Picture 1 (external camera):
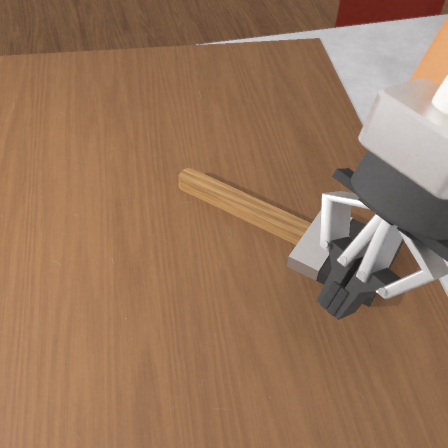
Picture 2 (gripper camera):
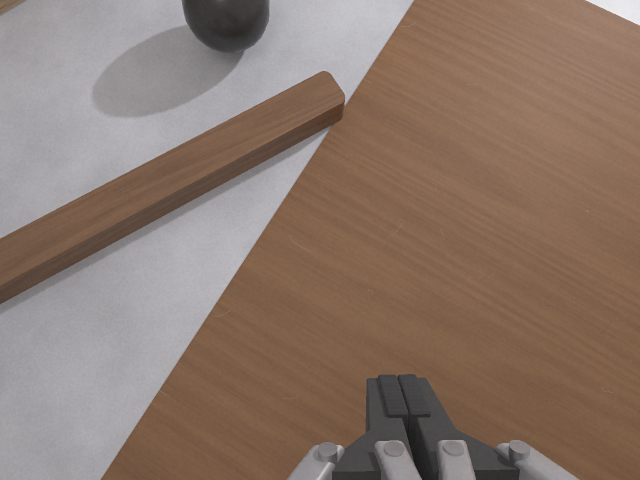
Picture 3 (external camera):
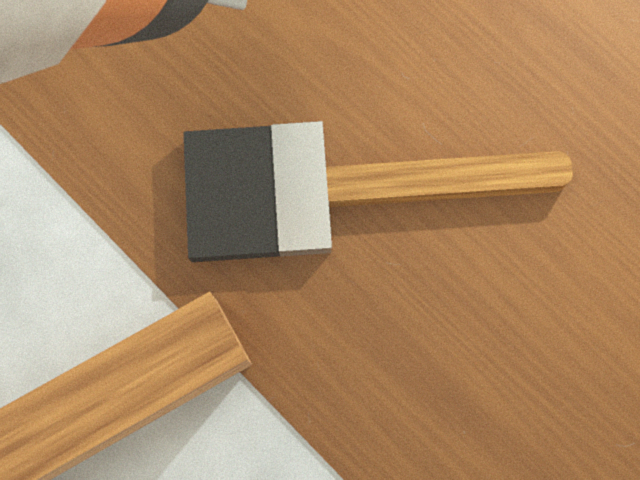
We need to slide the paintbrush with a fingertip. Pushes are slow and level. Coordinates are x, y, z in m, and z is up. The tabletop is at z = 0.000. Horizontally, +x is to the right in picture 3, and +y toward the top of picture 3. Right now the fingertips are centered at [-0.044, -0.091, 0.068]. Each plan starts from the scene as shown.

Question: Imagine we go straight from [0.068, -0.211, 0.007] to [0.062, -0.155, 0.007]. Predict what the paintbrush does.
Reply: It slides, and turns counterclockwise by about 25° (seen from above).

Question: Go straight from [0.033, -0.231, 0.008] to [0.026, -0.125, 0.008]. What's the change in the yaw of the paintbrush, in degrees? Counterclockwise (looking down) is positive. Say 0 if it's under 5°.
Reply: 34

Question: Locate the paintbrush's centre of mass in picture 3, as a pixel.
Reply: [324, 187]

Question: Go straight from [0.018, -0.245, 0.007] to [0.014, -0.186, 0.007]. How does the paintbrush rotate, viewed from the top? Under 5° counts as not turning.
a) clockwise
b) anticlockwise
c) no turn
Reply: a

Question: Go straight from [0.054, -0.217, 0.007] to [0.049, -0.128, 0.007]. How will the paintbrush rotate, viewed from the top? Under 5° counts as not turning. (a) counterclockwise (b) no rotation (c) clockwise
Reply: a

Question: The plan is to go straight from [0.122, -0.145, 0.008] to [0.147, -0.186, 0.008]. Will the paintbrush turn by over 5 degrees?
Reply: Yes.
